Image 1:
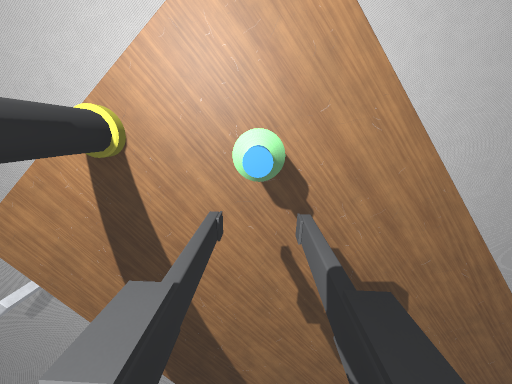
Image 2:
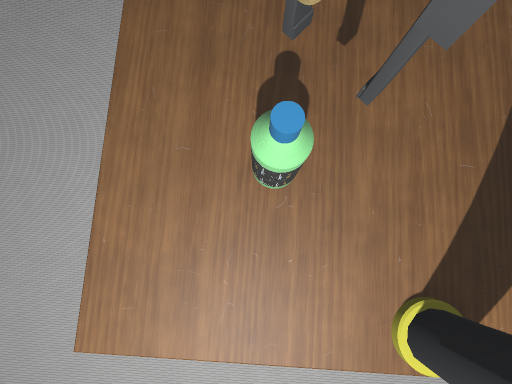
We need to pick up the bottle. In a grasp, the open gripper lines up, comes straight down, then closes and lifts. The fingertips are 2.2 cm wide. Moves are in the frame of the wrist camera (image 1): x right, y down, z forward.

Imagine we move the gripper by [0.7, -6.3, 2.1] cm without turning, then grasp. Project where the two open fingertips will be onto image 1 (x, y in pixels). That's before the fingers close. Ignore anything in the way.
[233, 156] and [298, 157]

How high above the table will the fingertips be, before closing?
15.4 cm

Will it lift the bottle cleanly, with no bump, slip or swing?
Yes.

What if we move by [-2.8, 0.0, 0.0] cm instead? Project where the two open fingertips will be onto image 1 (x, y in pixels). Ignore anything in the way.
[191, 222] and [264, 224]

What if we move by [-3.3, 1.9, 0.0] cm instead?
[186, 243] and [259, 246]

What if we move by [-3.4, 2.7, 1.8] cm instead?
[191, 246] and [257, 248]

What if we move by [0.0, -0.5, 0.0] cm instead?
[223, 216] and [296, 218]

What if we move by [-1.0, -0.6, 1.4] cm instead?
[215, 213] and [282, 216]

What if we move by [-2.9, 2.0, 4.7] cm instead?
[205, 232] and [261, 234]

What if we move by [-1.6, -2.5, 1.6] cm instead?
[210, 194] and [276, 196]

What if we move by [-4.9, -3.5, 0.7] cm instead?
[172, 183] and [241, 185]
